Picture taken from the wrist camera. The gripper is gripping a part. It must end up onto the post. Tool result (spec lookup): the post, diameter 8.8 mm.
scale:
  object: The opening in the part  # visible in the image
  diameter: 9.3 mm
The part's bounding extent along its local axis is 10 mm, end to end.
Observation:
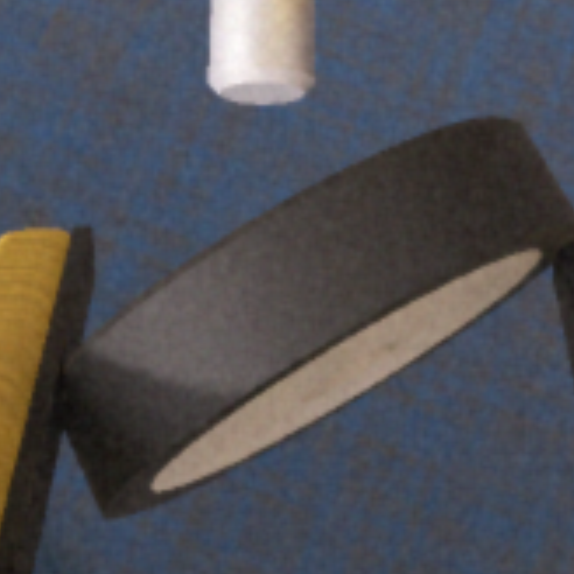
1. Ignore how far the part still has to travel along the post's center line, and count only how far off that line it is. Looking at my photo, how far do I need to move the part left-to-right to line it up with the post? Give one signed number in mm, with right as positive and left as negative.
-2.7 mm
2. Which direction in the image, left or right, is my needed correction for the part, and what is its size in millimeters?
Left, 2.7 mm
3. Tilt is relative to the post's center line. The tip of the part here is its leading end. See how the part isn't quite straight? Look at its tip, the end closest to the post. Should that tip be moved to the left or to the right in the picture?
Right
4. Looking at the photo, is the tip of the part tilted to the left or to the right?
To the left.
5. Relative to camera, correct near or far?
Near
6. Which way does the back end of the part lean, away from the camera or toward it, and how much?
Toward the camera, 2 degrees.
